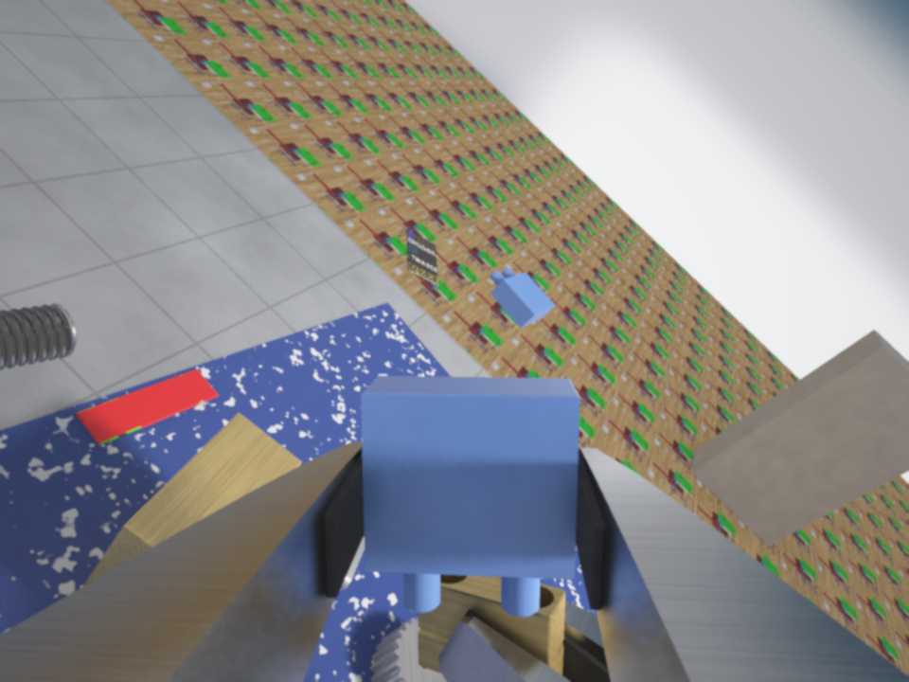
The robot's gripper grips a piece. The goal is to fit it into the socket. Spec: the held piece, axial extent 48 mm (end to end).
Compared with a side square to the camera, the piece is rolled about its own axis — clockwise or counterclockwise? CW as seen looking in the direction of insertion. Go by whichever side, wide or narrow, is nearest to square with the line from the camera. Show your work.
Across its tip, its midline runs from (403, 602) to (538, 608)
Square to the camera, that would run from (402, 604) to (538, 606)
So it's rolled about 3° clockwise
Final answer: Clockwise

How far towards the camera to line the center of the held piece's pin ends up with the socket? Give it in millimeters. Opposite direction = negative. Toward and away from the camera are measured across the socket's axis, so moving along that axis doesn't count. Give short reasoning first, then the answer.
Tip at (470, 605), socket at (490, 584)
Gap along the axis ≈ 1.3 mm
Pushed straight in, it lands at (470, 611)
Its miss has a component of 27.2 px closer to the camera
Scale that way ≈ 2.66 px/mm
Offset = 27.2 / 2.66 = 10.2 mm
Final answer: -10.2

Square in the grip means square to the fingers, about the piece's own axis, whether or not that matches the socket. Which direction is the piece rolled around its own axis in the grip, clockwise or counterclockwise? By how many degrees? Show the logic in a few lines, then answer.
Across its tip, its midline runs from (403, 602) to (538, 608)
Square in the fingers, that would run from (403, 602) to (538, 608)
So it's rolled about 0°
Final answer: 0 degrees

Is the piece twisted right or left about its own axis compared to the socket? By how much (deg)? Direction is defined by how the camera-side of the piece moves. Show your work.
Across its tip, its midline runs from (403, 602) to (538, 608)
Matched to the socket, that would run from (411, 589) to (534, 623)
So it's rolled about 22° right
Final answer: 22 degrees right

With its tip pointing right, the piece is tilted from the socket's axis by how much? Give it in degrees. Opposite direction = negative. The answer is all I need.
0

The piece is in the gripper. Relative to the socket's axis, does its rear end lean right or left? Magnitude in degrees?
0 degrees

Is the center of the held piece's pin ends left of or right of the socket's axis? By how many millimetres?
4.4 mm left

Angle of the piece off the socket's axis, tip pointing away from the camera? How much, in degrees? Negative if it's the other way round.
-2

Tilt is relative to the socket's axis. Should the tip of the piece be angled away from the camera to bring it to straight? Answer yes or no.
yes

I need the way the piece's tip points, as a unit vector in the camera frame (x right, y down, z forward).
[0.00, 0.99, 0.15]

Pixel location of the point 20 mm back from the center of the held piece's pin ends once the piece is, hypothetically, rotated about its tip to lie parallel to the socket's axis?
(470, 519)
